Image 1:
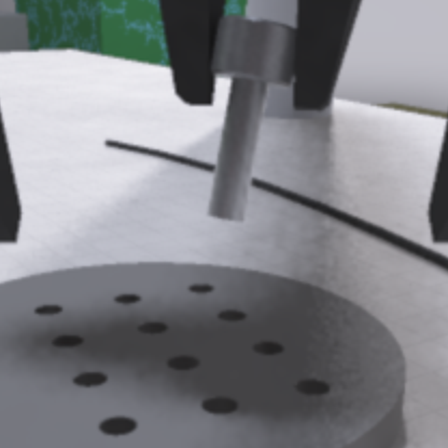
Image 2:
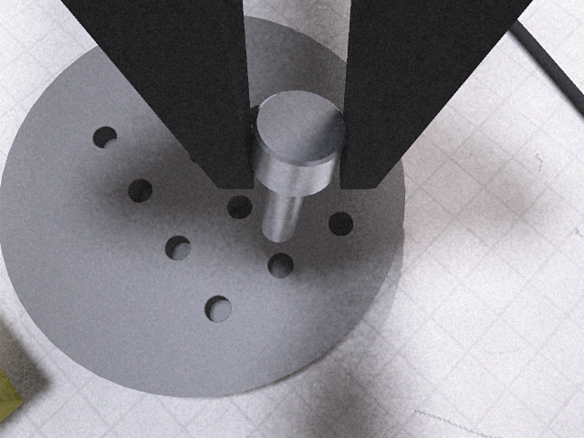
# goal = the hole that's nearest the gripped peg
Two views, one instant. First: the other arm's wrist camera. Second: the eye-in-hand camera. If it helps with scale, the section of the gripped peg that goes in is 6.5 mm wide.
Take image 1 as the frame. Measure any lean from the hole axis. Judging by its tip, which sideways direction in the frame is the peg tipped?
Left
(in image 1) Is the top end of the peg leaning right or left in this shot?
Right.
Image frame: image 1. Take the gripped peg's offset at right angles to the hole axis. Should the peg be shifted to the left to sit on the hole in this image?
Yes
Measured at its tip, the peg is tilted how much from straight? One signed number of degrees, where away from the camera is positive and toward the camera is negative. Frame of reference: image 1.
-10°
